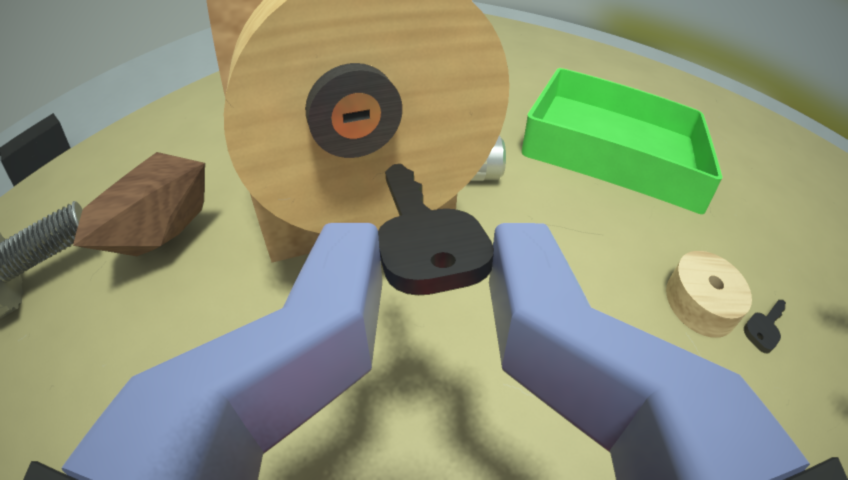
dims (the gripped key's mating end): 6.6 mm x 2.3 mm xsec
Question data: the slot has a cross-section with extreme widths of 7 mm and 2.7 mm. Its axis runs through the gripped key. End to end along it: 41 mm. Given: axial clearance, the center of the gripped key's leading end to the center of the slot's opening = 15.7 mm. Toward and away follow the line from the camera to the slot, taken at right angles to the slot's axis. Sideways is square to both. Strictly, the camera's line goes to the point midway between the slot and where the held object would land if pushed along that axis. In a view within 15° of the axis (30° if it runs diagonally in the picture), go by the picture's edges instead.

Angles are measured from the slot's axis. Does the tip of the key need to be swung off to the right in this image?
No.

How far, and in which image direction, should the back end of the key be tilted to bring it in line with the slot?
2.8° to the right

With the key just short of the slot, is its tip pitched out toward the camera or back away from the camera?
Back away from the camera

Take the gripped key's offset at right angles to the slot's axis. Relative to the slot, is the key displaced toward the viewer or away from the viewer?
Away from the viewer

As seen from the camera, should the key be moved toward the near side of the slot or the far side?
near
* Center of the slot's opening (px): [356, 116]
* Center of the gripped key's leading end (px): [397, 168]
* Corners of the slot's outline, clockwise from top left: [342, 113], [369, 109], [370, 118], [343, 123]
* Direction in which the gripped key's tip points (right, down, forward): [-0.26, -0.58, 0.77]
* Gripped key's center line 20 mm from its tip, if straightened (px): [427, 220]
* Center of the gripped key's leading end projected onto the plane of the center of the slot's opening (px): [379, 137]
